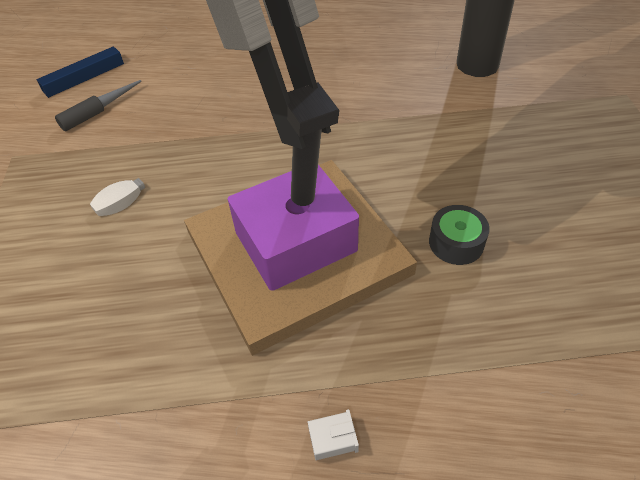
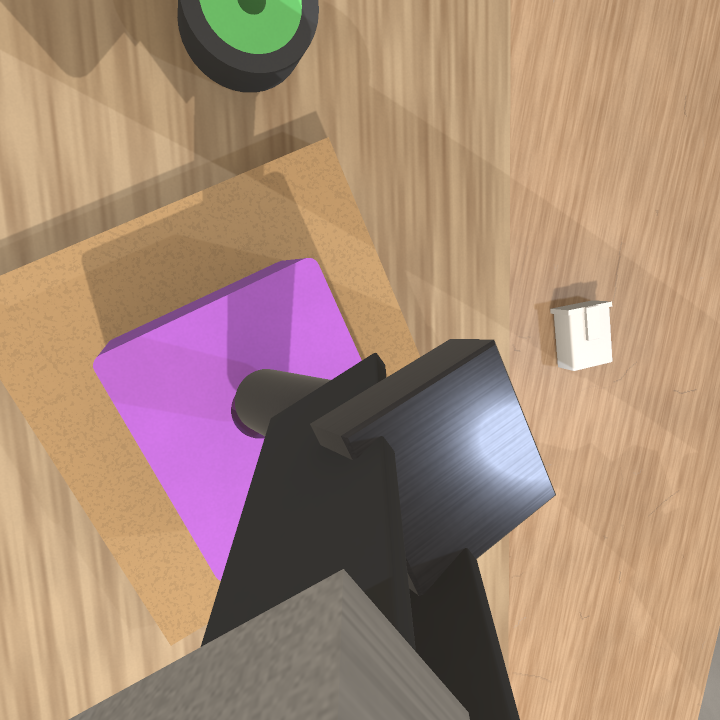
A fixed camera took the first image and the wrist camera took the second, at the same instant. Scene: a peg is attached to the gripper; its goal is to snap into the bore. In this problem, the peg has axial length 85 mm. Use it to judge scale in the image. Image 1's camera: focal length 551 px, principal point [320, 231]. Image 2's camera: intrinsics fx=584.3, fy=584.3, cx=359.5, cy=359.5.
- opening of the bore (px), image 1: [297, 205]
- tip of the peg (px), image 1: [302, 196]
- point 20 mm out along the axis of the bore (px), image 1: [295, 184]
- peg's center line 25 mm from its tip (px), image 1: [304, 172]
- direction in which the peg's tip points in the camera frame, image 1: [-0.07, 0.54, 0.84]
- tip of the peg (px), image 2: [266, 400]
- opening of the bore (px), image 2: [261, 409]
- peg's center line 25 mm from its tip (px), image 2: [298, 411]
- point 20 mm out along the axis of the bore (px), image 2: [275, 427]
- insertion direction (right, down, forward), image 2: [-0.32, -0.14, 0.94]
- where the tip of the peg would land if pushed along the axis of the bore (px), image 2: [260, 394]
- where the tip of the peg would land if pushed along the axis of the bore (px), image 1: [303, 204]
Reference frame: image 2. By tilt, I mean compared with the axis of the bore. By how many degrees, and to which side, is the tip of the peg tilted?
7° to the left
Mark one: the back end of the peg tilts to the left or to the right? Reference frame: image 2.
right
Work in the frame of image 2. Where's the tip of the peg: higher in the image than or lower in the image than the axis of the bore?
higher
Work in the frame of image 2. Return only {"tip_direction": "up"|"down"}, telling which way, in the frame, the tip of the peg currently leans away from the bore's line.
{"tip_direction": "down"}
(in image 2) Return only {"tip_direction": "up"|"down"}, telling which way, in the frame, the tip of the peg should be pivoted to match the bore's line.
{"tip_direction": "up"}
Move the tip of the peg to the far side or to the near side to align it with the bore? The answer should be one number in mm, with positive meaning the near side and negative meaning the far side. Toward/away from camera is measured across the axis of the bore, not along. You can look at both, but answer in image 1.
0.1
